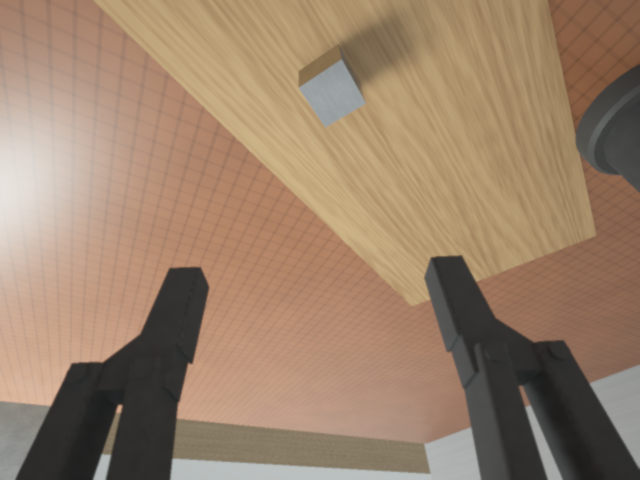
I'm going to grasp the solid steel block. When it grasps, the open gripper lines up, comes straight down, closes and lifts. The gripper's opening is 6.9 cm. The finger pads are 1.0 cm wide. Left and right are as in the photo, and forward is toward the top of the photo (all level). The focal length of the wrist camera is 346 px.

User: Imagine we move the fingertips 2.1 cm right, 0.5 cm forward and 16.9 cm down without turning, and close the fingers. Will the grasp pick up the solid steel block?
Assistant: No

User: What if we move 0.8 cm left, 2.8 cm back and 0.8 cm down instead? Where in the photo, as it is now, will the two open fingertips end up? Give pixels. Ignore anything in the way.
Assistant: (206, 304) and (384, 296)

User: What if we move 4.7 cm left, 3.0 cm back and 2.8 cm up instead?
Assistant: (62, 411) and (281, 401)
